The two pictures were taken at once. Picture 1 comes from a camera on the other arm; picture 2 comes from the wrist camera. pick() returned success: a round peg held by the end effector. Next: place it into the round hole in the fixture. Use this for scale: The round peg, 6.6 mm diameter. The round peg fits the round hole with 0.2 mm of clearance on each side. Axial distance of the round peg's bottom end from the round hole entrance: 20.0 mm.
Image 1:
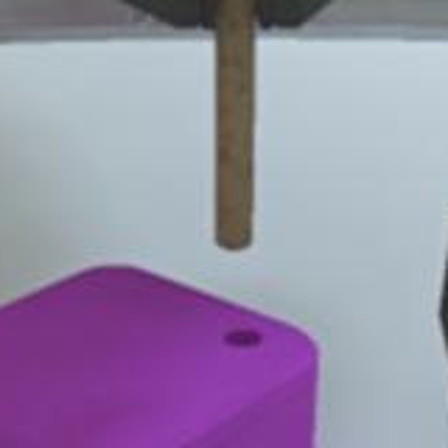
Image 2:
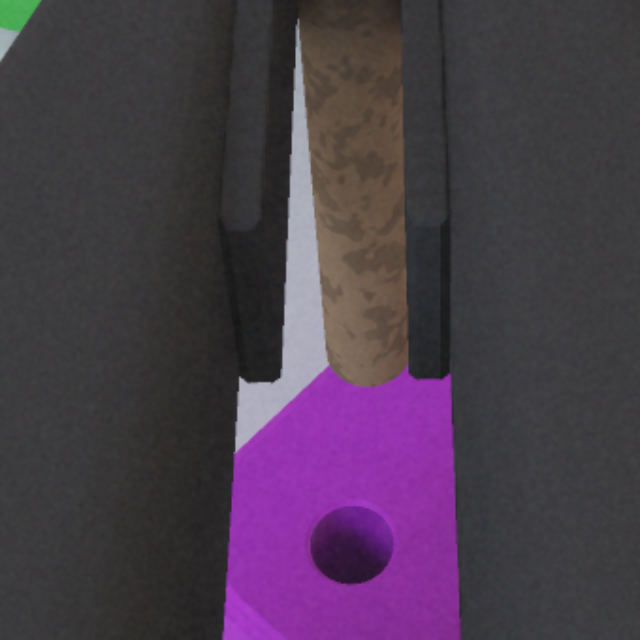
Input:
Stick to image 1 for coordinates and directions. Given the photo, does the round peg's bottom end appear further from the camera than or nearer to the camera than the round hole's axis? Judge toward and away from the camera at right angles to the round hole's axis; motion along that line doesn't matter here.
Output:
nearer

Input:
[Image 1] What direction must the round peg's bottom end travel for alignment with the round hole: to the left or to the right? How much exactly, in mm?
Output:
2 mm right

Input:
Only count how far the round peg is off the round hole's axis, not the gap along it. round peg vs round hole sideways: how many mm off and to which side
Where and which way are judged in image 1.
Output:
2 mm, left

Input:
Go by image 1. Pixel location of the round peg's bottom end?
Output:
[233, 245]

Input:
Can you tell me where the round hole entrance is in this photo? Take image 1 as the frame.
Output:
[242, 336]

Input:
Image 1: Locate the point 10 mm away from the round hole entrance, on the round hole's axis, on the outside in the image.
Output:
[243, 286]

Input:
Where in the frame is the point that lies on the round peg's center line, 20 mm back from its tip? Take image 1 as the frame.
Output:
[234, 131]

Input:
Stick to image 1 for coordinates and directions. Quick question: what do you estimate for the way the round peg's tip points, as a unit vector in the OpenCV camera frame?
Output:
[0.00, 0.88, 0.47]

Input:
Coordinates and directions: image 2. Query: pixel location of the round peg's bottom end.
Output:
[368, 355]

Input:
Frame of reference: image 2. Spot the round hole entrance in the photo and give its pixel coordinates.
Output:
[351, 541]

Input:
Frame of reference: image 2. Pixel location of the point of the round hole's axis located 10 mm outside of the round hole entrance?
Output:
[347, 480]

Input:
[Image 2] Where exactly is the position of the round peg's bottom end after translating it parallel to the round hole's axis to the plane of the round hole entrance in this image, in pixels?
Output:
[375, 486]

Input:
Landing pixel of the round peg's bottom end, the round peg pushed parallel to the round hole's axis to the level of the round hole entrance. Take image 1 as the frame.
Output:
[232, 350]

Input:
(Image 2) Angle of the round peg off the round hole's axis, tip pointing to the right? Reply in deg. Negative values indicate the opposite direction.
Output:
0
